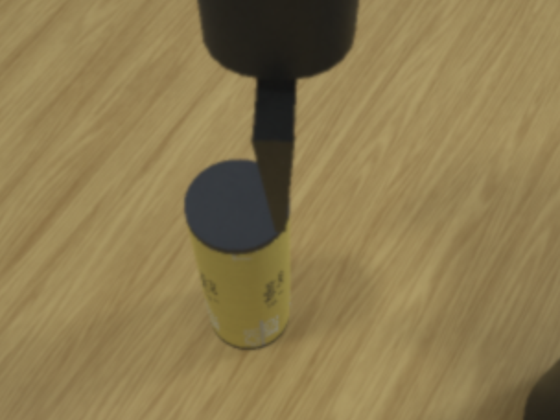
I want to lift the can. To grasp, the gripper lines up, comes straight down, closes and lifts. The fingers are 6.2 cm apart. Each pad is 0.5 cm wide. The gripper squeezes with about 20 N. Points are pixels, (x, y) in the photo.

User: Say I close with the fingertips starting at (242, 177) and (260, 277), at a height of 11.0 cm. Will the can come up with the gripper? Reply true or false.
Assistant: true
